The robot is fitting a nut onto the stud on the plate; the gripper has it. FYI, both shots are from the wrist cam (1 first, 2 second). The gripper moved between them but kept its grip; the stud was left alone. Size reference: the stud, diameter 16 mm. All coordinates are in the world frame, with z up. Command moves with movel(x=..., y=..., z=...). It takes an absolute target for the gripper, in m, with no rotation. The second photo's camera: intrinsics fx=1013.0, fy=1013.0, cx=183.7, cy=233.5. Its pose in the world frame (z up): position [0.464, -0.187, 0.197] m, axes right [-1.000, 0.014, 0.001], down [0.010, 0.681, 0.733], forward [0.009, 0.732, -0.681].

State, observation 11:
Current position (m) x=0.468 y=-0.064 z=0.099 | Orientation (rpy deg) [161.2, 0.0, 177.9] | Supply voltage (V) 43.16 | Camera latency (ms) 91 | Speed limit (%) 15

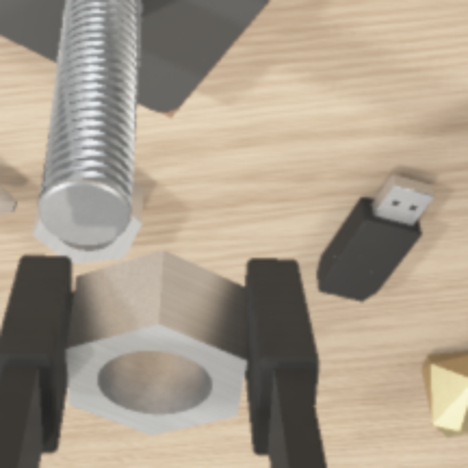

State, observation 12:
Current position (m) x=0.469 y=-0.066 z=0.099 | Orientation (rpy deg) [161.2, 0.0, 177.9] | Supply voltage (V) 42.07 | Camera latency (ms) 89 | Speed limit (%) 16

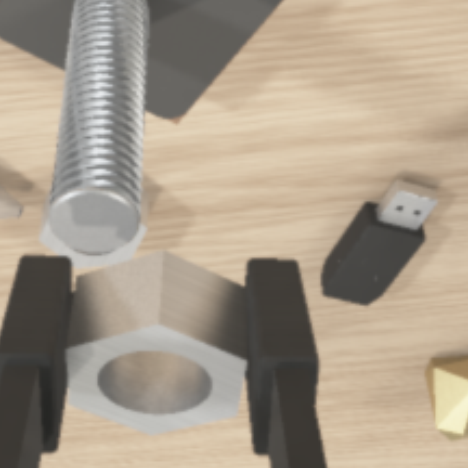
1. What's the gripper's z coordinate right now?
0.099
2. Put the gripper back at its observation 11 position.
movel(x=0.468, y=-0.064, z=0.099)
